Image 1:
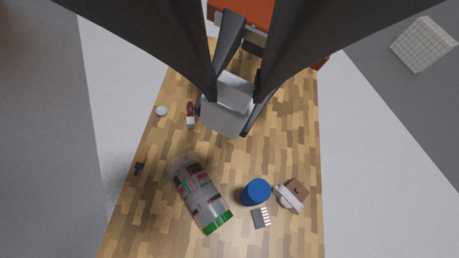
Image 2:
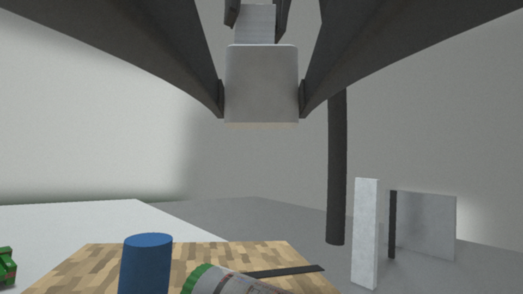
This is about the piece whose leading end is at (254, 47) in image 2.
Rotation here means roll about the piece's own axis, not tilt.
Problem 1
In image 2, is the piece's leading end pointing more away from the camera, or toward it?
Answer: toward
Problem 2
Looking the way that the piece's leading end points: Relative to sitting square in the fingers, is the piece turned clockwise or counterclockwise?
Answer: clockwise
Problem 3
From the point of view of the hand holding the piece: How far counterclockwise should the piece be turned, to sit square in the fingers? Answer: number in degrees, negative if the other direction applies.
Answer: 25
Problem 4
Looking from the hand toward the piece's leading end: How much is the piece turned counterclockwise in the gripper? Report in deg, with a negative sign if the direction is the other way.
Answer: -25
